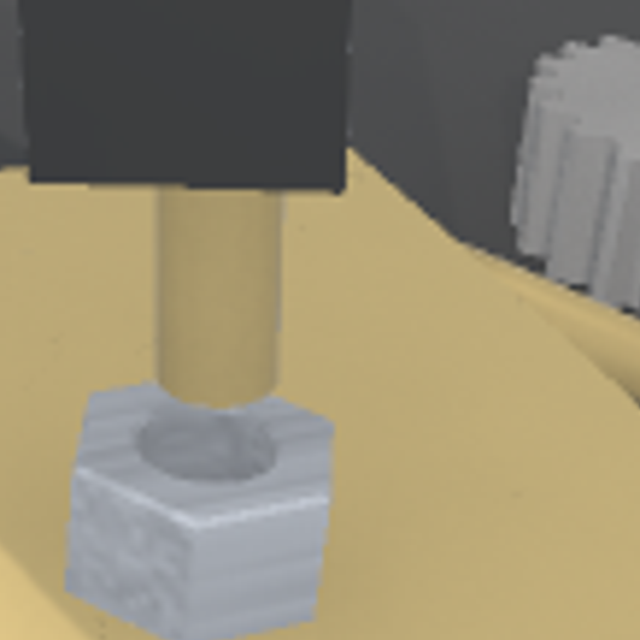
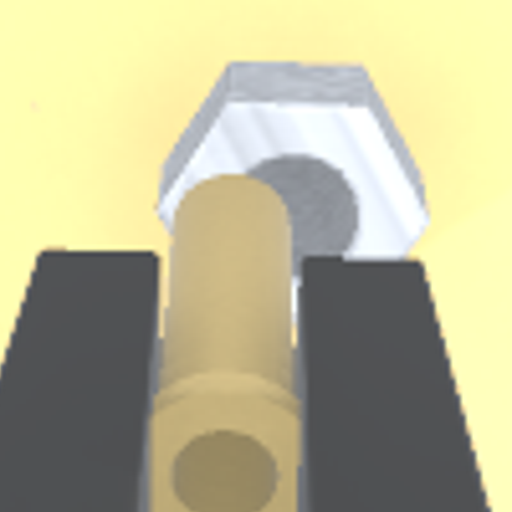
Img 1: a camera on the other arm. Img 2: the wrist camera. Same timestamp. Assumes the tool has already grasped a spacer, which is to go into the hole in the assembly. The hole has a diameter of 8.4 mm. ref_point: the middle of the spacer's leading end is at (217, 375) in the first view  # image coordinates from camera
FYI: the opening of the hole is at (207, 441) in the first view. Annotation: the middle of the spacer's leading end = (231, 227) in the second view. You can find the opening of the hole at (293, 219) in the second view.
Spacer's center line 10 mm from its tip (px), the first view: (219, 229)
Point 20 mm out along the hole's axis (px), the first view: (236, 138)
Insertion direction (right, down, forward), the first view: [-0.01, 0.76, 0.64]
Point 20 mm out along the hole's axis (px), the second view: (296, 352)
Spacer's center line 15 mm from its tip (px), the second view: (228, 344)
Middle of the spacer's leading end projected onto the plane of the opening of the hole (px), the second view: (231, 214)
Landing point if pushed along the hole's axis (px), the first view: (214, 407)
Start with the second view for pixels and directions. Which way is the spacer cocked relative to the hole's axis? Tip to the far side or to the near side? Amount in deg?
4 deg to the near side
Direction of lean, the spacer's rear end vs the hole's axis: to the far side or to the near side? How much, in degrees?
4 deg to the far side
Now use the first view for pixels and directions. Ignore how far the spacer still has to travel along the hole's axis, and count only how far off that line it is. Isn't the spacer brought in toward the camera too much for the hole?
No
